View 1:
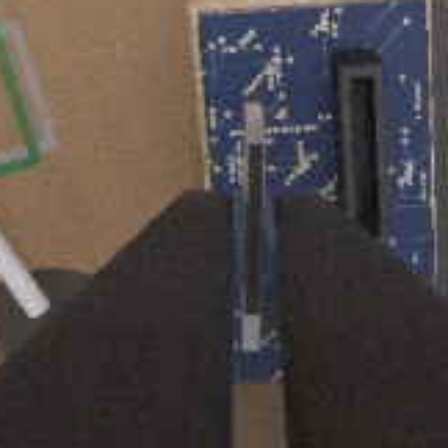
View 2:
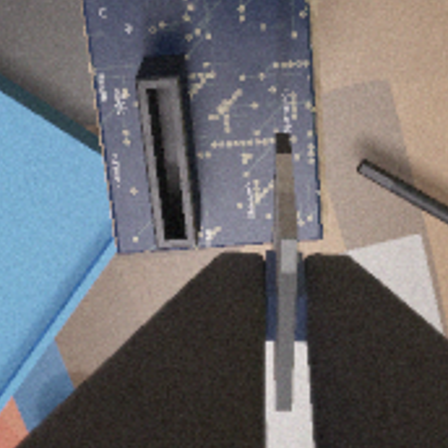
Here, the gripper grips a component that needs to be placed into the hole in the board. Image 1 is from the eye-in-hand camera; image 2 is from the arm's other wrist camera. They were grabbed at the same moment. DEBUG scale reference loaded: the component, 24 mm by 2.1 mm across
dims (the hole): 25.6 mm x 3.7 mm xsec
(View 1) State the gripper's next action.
Swing the component's back end 3.2 degrees farther from the camera, pivoting on its leading end. Roll it 5.3 degrees counterclockwise, as seen from its back end. Shift the component 16.8 mm right and 5.3 mm farther from the camera. Then push it straight in.
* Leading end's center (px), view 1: (250, 179)
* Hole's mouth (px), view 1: (365, 158)
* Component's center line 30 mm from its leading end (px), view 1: (253, 243)
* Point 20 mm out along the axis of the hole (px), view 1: (382, 200)
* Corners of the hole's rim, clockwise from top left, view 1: (349, 77), (374, 75), (380, 237), (356, 238)
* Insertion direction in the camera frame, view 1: [-0.01, -0.26, 0.97]
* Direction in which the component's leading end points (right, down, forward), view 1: [-0.01, -0.21, 0.98]
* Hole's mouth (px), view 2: (167, 166)
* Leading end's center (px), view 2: (280, 209)
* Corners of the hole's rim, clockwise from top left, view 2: (145, 88), (169, 86), (187, 239), (164, 240)
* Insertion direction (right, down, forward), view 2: [-0.02, -0.38, 0.92]
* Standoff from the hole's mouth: 14.7 mm
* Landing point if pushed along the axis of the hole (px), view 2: (278, 173)
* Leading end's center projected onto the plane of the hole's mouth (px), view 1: (249, 150)
